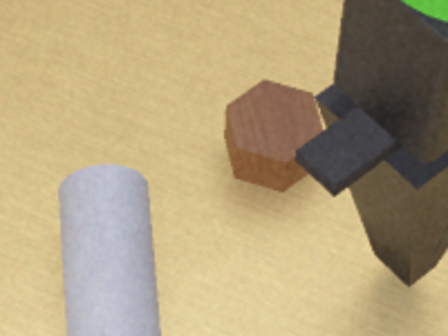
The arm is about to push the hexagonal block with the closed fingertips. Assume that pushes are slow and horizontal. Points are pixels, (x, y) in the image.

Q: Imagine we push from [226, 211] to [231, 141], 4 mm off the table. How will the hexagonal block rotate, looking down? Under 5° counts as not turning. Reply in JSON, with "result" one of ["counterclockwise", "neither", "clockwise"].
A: {"result": "clockwise"}
